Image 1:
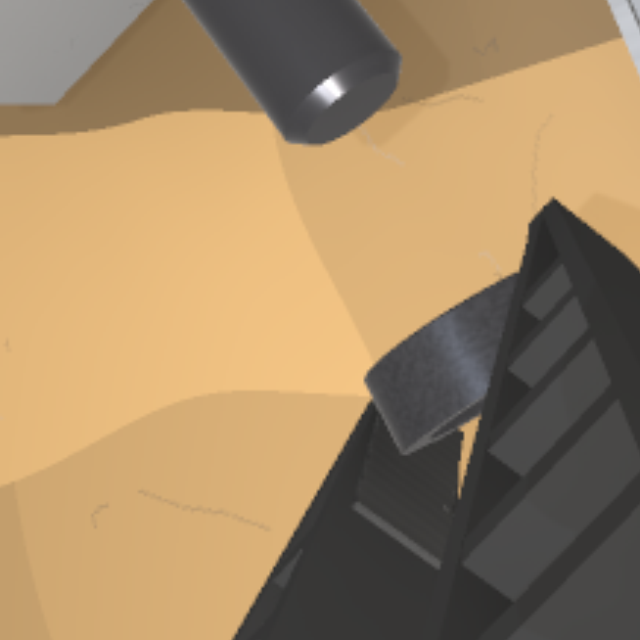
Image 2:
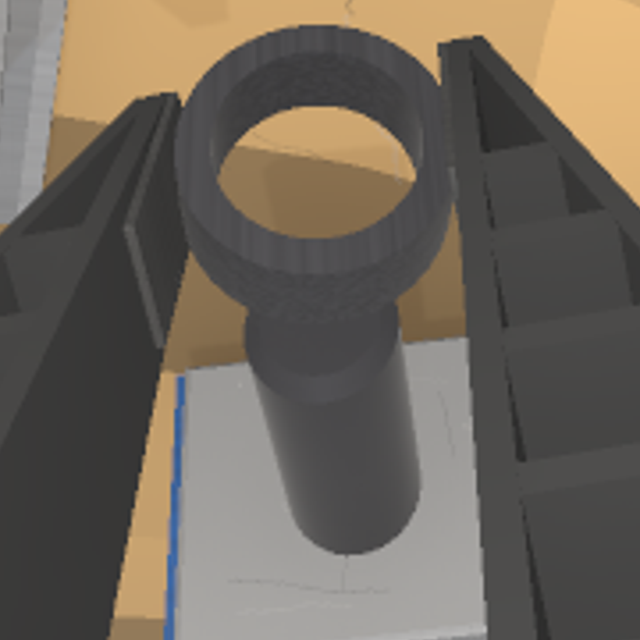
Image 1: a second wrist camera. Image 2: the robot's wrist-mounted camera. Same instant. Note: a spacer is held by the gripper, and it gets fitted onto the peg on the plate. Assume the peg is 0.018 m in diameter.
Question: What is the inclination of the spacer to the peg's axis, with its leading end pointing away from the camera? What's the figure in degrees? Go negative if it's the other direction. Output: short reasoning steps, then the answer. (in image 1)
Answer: If it were straight, the spacer would be seen about 83° from end-on
It's seen about 82° from end-on
Its rear end leans 83 - 82 = 1° nearer to the camera, so its leading end points further from the camera
Final answer: +1
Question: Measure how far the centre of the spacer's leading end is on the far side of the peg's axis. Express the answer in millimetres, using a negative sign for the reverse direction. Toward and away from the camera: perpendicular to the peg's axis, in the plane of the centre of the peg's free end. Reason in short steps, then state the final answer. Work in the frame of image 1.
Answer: Image 1: leading end at [464, 319], peg at [353, 109]
Image 2: leading end at [317, 193], peg at [319, 316]
Let g be the gap along the axis, d the offset away from image 1's camera, and s the offset to the right in image 1
s ≈ -4.4 mm
In image 1 it looks 27.3 mm out along the axis: 0.95 g + 0.32 d + 0.01 s = 27.3
In image 2 it looks 10.8 mm out along the axis: 0.5 g + 0.73 d + 0.46 s = 10.8
Solving: g = 29.7 mm, d = -2.8 mm
Final answer: -2.8
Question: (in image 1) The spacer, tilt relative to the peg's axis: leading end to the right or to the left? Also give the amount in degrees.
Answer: Right, 7°
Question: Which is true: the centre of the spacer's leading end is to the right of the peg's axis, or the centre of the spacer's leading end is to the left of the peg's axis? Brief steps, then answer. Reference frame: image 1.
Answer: Leading end at [464, 319], peg at [353, 109]
Gap along the axis ≈ 29.7 mm
Pushed straight on, it lands at [319, 125]
Its miss has a component of 36.2 px to the left
Scale that way ≈ 8.17 px/mm
Offset = 36.2 / 8.17 = 4.4 mm
Final answer: Left
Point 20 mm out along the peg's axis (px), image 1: [447, 233]
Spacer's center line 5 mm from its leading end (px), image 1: [486, 357]
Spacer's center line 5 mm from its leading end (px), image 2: [317, 164]
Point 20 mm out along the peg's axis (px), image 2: [298, 214]
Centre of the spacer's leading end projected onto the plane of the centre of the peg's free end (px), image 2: [346, 350]
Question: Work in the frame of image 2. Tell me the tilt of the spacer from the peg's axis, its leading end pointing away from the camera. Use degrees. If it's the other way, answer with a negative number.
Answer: +5
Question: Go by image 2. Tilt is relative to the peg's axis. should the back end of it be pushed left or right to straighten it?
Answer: left
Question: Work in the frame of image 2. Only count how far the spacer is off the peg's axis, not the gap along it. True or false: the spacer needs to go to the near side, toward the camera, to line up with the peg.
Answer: False
